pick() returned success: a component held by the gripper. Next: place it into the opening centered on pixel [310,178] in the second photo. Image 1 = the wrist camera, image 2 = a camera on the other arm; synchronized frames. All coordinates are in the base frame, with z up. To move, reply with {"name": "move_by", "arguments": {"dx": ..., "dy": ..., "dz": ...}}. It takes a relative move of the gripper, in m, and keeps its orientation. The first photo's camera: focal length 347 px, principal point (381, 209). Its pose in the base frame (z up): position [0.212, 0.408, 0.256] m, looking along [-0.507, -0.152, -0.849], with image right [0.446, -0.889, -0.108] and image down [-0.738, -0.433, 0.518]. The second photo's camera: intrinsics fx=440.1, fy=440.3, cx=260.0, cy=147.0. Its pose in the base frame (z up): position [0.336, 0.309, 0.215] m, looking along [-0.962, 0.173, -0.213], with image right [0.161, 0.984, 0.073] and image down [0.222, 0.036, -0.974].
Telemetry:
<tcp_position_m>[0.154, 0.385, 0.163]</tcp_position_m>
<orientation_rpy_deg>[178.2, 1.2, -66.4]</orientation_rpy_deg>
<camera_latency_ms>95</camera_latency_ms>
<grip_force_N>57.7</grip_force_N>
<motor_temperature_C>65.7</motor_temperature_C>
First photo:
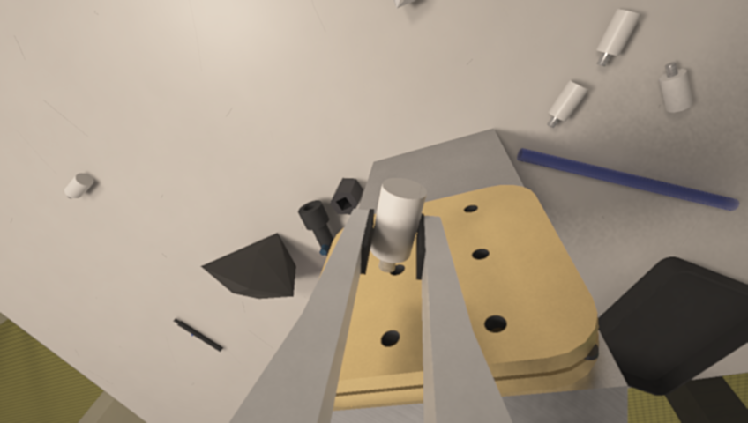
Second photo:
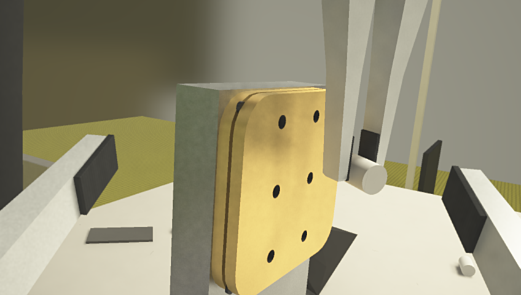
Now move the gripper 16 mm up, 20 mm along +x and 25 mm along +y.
{"name": "move_by", "arguments": {"dx": 0.020, "dy": 0.025, "dz": 0.016}}
